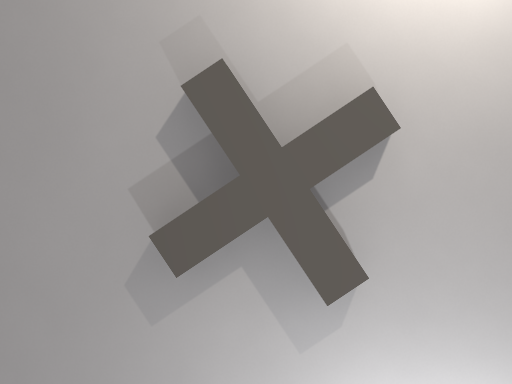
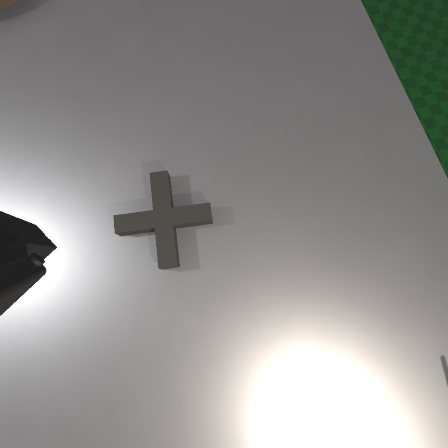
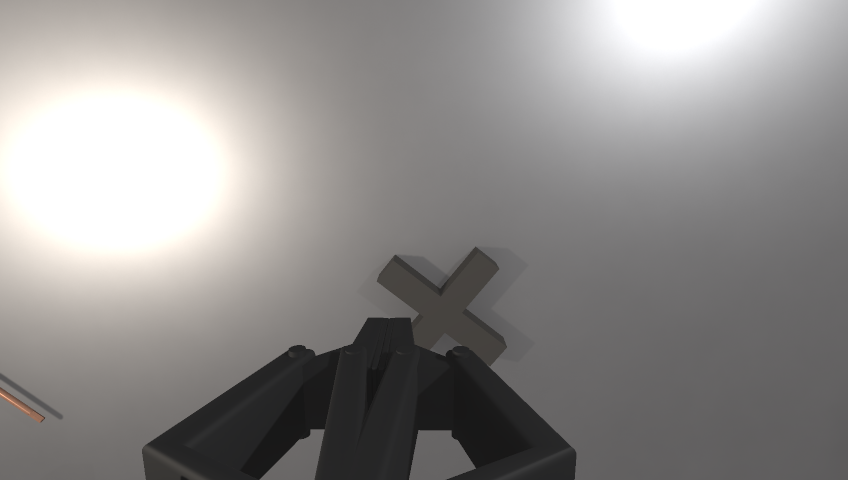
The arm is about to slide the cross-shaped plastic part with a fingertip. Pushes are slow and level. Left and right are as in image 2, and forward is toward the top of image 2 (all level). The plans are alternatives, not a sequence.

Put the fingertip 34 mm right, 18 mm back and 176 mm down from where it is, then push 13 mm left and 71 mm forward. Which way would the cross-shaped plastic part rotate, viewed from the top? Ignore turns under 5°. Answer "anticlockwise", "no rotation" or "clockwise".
no rotation

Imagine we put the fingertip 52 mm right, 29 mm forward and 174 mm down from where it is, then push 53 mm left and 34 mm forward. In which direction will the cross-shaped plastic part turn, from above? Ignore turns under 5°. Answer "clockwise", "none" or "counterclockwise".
clockwise

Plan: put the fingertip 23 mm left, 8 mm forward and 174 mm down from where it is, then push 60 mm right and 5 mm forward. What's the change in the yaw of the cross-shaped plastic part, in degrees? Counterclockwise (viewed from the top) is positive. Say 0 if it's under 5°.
29

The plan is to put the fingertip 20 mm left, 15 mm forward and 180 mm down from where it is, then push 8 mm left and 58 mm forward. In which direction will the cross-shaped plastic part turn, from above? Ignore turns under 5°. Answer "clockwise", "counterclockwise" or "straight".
clockwise

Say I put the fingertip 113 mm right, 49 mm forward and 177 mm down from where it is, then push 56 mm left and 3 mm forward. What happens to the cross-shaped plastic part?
It slides along with almost no turn.
